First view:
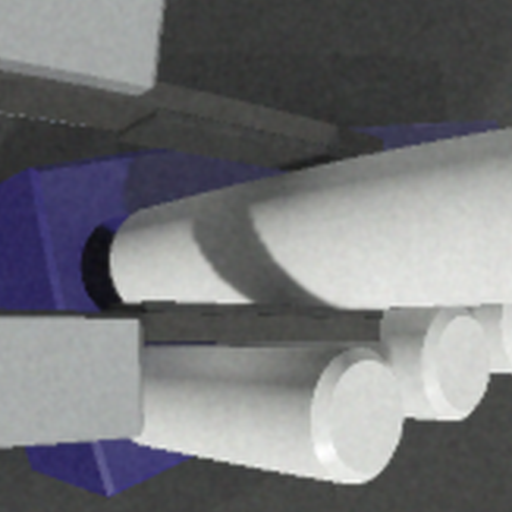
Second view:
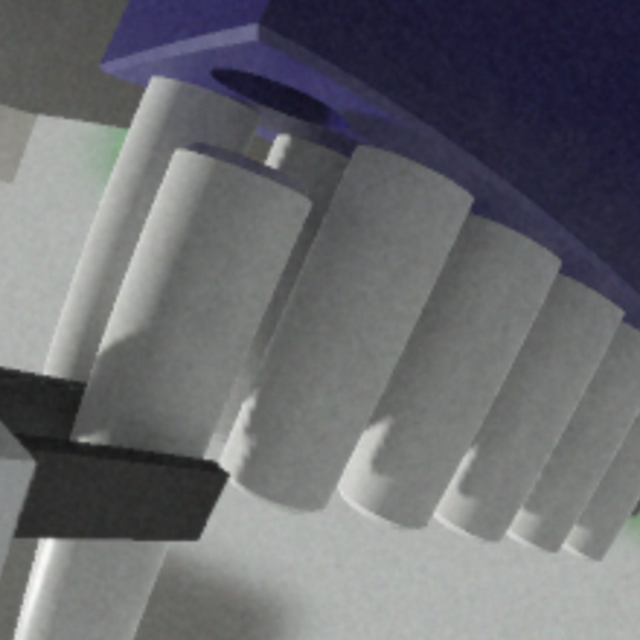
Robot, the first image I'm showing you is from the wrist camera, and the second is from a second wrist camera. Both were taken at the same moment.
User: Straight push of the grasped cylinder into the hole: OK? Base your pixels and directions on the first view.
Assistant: Yes. It's lined up and straight, so push it straight in.
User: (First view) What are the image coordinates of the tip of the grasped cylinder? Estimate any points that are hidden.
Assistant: (152, 262)
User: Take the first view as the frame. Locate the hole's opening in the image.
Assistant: (125, 267)
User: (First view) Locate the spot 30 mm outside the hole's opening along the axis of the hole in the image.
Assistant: (201, 255)
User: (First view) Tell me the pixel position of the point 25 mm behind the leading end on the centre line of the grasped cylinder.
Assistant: (221, 252)
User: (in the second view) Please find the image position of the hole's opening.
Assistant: (279, 98)
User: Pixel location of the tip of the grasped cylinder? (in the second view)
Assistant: (249, 164)
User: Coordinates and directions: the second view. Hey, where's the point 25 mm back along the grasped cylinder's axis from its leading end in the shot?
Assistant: (189, 307)
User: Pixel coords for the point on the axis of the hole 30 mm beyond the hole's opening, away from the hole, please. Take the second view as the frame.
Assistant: (205, 269)
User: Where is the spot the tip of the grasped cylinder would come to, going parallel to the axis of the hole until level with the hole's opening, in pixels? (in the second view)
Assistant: (279, 98)
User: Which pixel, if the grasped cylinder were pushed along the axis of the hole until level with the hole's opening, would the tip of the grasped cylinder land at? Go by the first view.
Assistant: (125, 267)
